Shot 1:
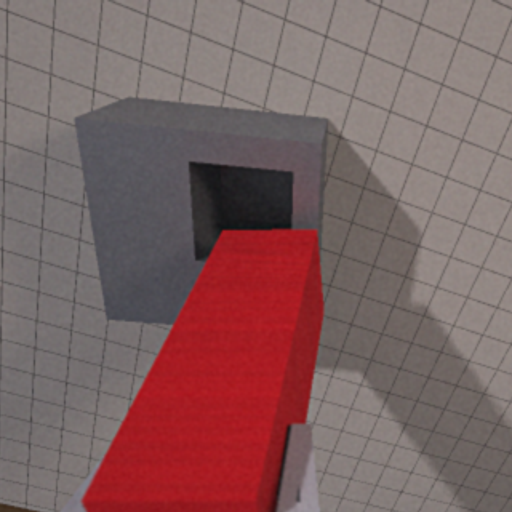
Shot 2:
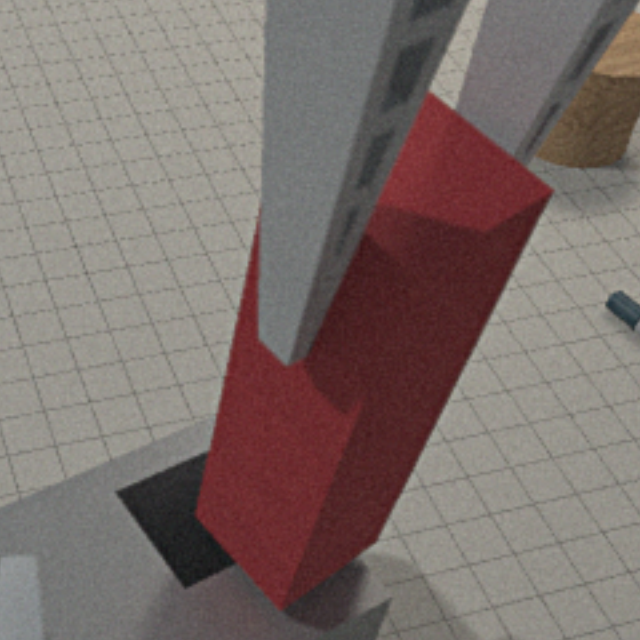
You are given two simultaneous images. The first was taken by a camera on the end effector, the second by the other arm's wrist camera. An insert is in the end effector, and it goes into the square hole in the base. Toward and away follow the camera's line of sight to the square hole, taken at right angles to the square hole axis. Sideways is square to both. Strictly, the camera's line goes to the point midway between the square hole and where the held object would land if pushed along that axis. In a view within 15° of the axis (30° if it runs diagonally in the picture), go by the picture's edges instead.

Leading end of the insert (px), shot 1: (275, 272)
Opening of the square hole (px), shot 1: (242, 217)
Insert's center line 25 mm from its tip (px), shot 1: (263, 311)
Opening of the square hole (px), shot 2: (205, 512)
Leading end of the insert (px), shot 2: (286, 529)
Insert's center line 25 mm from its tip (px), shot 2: (305, 473)
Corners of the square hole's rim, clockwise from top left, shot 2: (114, 491), (224, 442), (299, 533), (184, 589)
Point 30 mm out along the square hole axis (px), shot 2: (216, 432)
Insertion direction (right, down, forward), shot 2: [-0.05, 0.62, 0.78]
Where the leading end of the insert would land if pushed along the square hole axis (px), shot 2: (283, 540)
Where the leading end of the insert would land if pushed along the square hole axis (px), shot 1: (277, 267)
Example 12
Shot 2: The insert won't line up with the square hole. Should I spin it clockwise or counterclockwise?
Spin it 7° clockwise.
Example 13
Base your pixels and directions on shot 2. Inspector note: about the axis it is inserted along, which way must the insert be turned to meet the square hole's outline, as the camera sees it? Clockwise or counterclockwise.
clockwise
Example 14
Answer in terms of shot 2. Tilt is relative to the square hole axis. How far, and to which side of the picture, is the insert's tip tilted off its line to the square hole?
3° to the left
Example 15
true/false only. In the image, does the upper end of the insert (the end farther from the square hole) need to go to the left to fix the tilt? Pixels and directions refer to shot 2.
true
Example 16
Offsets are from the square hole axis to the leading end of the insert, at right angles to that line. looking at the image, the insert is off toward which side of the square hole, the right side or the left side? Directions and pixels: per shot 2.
the right side
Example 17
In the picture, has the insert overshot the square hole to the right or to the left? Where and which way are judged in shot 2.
It has overshot to the right.
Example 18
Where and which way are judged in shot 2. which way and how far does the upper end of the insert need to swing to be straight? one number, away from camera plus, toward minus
+6°
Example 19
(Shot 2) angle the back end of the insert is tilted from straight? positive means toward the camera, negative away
+6°
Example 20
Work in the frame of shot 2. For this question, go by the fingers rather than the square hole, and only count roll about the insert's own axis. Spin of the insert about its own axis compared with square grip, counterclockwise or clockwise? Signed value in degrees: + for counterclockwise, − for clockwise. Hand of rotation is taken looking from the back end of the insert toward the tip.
0
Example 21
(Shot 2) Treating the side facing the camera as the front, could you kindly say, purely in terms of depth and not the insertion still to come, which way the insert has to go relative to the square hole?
Toward the back
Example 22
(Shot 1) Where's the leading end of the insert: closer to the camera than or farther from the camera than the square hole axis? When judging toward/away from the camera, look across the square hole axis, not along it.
Farther
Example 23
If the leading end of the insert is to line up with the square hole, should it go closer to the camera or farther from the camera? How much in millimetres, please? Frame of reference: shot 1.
11.0 mm closer
